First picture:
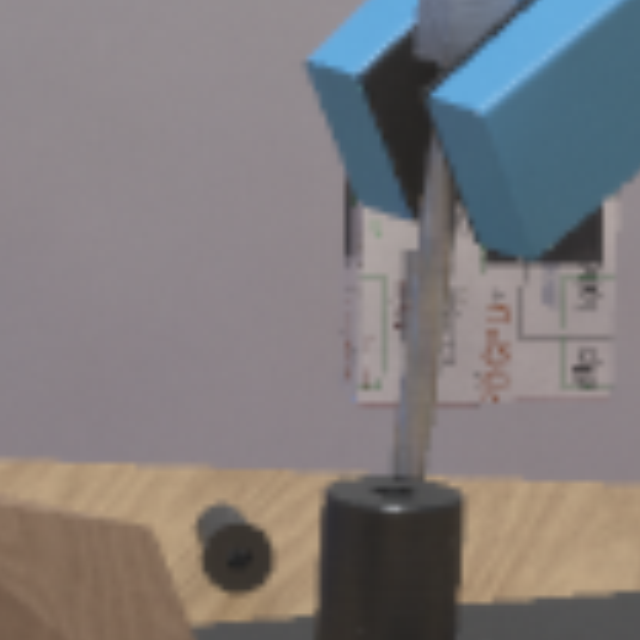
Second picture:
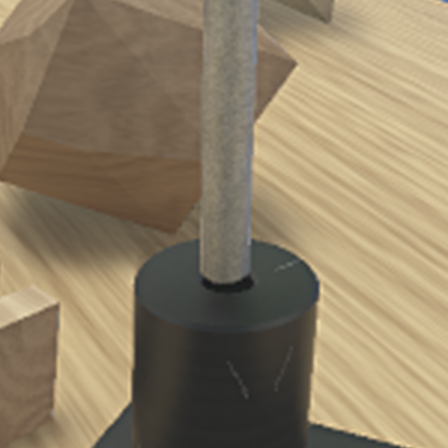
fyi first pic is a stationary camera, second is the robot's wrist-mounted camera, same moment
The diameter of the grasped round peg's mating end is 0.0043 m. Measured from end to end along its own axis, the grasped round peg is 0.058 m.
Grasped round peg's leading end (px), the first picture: (407,479)
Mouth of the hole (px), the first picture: (394,491)
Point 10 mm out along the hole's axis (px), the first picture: (399,408)
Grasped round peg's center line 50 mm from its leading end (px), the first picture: (460,52)
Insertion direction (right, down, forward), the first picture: [-0.03, 0.95, 0.30]
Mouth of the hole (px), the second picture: (228,277)
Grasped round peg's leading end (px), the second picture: (224,274)
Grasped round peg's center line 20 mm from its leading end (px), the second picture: (229,60)
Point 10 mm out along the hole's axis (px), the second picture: (233,174)
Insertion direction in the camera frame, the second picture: [-0.08, 0.95, 0.31]
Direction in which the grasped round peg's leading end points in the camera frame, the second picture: [-0.06, 0.93, 0.37]
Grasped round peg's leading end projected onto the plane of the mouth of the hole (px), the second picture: (224,287)
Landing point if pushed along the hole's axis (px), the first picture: (406,490)

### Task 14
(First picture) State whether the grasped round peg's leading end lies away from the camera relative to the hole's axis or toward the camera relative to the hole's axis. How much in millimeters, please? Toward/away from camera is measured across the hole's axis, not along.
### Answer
Away, 1 mm

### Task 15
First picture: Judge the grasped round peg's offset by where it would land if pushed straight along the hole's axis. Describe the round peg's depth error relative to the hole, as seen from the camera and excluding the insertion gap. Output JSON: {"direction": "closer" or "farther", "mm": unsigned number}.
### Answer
{"direction": "farther", "mm": 1}

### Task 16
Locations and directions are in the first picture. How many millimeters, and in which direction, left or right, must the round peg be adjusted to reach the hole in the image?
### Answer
1 mm, left

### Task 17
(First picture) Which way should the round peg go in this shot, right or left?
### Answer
It should go left.

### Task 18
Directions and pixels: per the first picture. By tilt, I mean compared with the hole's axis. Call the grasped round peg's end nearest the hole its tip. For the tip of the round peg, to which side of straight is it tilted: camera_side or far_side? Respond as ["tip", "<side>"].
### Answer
["tip", "camera_side"]

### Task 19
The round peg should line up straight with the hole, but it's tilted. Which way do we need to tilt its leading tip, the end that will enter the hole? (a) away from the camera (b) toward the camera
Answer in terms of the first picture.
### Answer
a

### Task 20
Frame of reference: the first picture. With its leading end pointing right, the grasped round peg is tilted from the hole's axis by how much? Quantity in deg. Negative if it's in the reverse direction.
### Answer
-3

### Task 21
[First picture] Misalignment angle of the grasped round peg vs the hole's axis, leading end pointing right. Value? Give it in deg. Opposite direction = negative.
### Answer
-3

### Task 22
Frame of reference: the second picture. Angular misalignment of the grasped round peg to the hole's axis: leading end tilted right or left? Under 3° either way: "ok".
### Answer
ok

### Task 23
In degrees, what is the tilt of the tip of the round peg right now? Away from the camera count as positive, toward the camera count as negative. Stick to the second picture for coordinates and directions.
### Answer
+4°
